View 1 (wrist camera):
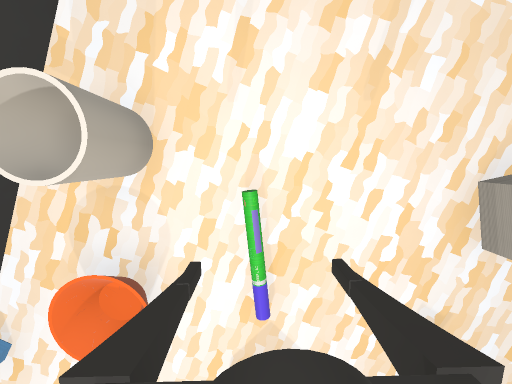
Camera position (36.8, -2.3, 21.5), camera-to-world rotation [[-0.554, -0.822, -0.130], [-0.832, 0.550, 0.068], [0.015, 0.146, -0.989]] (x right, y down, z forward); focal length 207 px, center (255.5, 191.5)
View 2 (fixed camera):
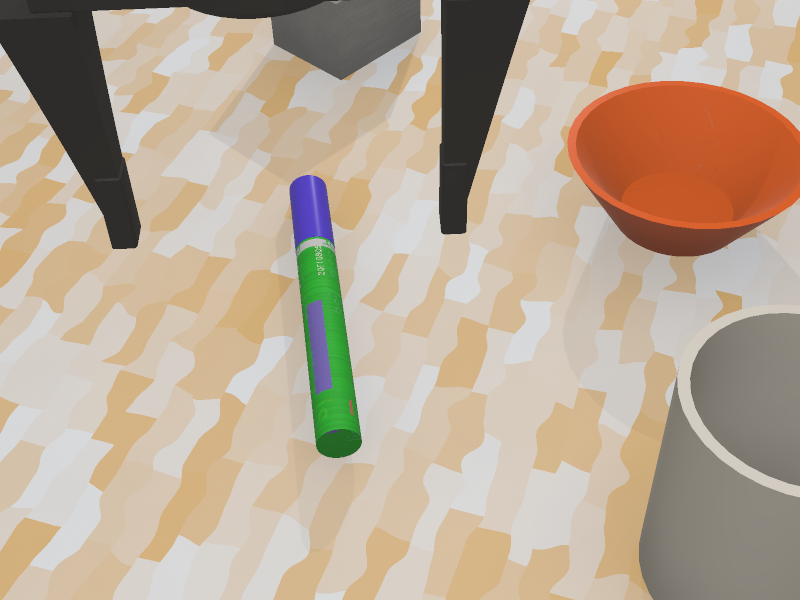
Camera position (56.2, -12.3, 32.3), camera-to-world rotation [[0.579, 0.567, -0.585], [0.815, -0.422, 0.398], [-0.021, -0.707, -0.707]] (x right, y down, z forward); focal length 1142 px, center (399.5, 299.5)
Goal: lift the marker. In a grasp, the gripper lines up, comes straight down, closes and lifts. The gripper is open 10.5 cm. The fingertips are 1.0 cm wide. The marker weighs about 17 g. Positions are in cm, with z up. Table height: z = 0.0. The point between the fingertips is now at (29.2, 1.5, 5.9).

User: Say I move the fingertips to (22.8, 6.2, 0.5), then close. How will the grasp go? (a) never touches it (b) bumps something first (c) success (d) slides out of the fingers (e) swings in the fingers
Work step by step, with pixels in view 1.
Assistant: Open fingertips: (212, 309) and (306, 307)
Their height above the table: 0.5 cm
Way in: clear.
The fingers overlap it by 1.1 cm from their tips.
Width at the pads: 1.5 cm
Once gripped, the pads press on it head-on.
Weight: about 17 g
Center of mass: (256, 256), 6.4 cm horizontally from the middle of where it's gripped
The pads can hold that.
Answer: c

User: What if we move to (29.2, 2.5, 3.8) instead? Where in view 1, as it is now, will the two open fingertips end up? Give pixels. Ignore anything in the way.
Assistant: (197, 262) and (313, 260)

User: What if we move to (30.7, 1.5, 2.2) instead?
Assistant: (202, 236) and (309, 235)

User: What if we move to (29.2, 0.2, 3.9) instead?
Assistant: (218, 249) and (334, 246)
